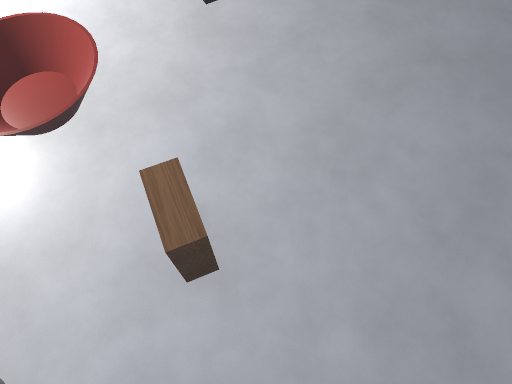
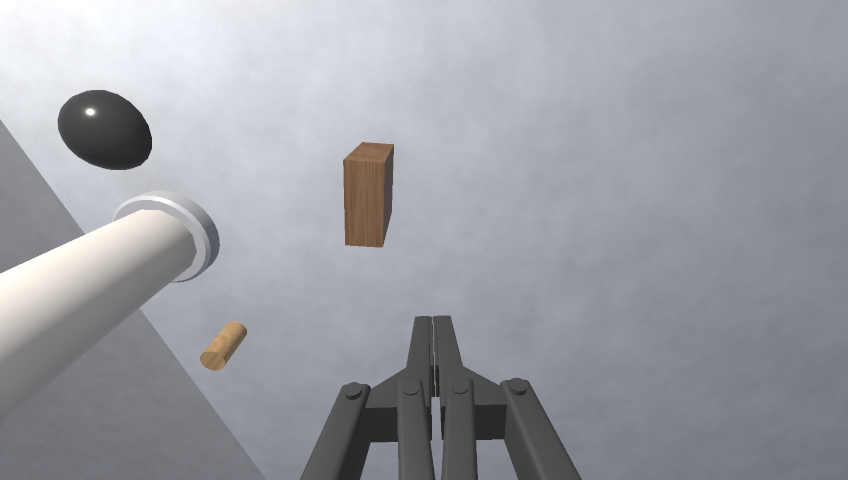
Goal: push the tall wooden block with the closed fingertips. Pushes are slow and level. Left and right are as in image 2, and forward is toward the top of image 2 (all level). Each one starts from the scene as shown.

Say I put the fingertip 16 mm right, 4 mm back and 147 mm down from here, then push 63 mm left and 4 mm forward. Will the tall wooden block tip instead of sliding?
Yes.

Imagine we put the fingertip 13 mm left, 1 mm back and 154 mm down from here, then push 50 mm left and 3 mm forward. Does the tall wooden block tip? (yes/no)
yes

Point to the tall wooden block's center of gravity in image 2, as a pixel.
[371, 190]
